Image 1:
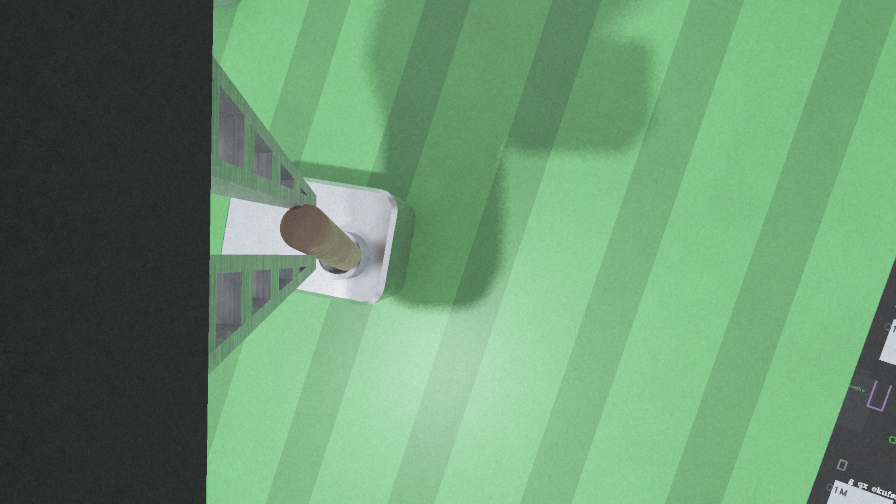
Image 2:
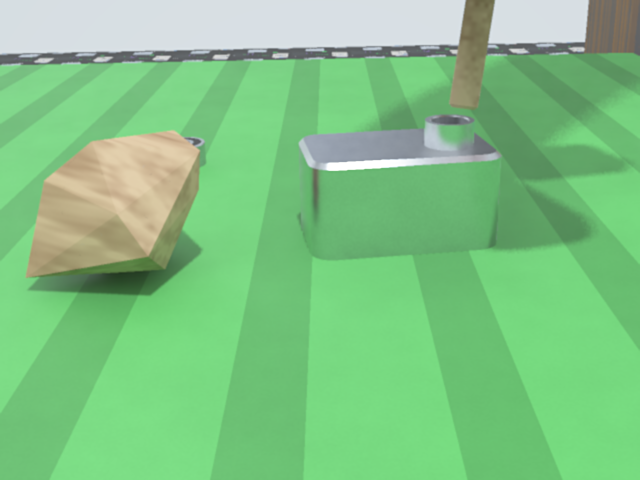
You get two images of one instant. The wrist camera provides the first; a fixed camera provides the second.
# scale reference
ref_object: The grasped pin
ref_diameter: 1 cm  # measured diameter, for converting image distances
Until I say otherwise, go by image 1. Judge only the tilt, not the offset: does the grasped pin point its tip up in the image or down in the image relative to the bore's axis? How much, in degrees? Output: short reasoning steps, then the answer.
Tip at (346, 255)
30 mm back along its center line: (324, 240)
If it were straight, that would be at (300, 255)
The difference has a component of 15.2 px up in the image
At about 3.95 px/mm, that's 15.2 / 3.95 = 3.8 mm
Its back end leans asin(3.8 / 30) = 7° that way, so its tip points down in the image
So: Down, 7°
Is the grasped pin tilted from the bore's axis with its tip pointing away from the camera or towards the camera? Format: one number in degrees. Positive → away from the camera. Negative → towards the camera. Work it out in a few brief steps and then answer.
Tip at (346, 255)
30 mm back along its center line: (324, 240)
If it were straight, that would be at (300, 255)
The difference has a component of 22.4 px towards the camera
At about 3.74 px/mm, that's 22.4 / 3.74 = 6.0 mm
Its back end leans asin(6.0 / 30) = 12° that way, so its tip points away from the camera
So: 12
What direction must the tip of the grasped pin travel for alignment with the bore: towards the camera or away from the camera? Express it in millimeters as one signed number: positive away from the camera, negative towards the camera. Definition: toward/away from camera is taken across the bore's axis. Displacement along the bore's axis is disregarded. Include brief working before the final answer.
Image 1: tip at (346, 255), bore at (336, 255)
Image 2: tip at (462, 108), bore at (449, 119)
Let g be the gap along the axis, d the offset away from image 1's camera, and s the offset downward in image 1
s ≈ 0.2 mm
In image 1 it looks -3.0 mm out along the axis: 0.4 g + 0.92 d = -3.0
In image 2 it looks 4.0 mm out along the axis: 0.97 g - 0.1 d - 0.21 s = 4.0
Solving: g = 3.7 mm, d = -4.9 mm
So: 4.9
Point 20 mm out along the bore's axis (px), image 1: (308, 255)
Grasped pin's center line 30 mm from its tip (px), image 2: (477, 20)
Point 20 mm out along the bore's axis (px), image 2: (451, 61)
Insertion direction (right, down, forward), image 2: [0.02, 0.93, 0.36]
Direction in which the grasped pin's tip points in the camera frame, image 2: [-0.13, 0.97, 0.18]
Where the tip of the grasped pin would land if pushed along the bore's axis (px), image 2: (462, 118)
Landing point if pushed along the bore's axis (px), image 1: (350, 255)
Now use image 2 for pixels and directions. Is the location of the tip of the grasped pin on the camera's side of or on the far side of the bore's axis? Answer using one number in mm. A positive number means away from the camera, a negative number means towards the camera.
2.0
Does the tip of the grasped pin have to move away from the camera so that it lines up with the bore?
No
